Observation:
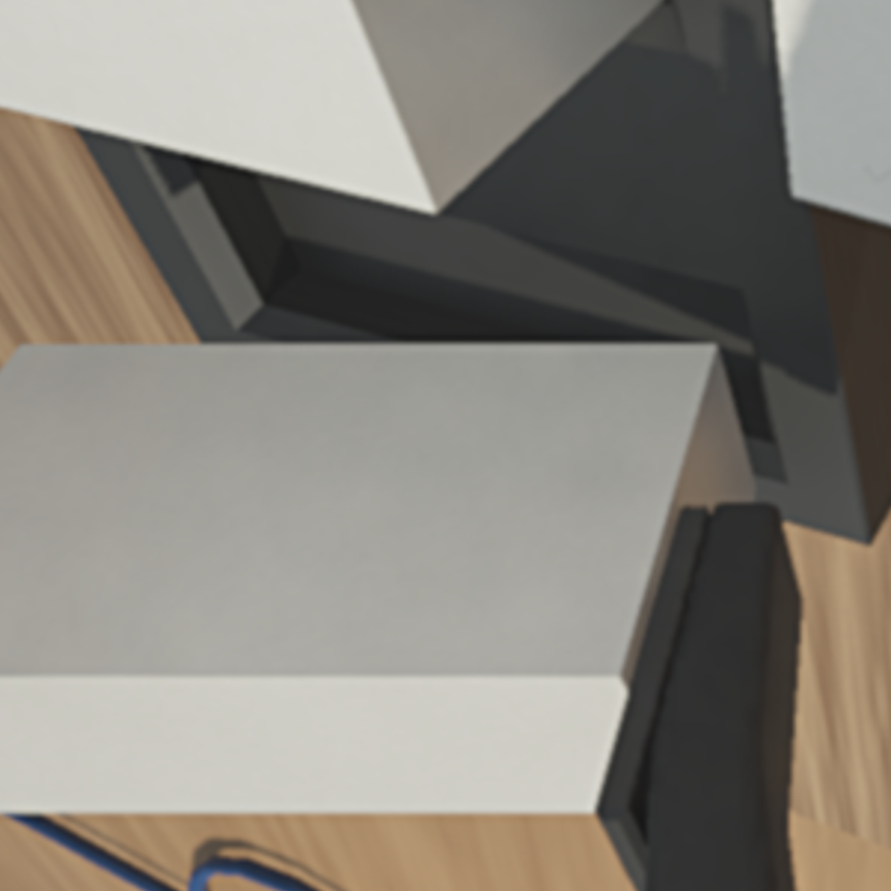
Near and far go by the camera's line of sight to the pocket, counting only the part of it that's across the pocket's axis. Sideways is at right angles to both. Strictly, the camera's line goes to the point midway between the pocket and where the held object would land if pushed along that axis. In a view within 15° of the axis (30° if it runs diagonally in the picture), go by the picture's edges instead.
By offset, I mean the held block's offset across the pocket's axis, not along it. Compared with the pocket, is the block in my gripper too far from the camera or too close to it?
It's too far from the camera.

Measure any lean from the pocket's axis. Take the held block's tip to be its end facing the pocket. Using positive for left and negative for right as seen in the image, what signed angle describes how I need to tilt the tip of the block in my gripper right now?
-14°

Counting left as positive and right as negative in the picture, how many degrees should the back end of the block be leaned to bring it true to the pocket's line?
14°

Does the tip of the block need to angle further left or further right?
Further right

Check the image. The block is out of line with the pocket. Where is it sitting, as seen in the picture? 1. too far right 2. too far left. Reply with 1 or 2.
1

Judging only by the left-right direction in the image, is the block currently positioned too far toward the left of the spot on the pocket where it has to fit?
No
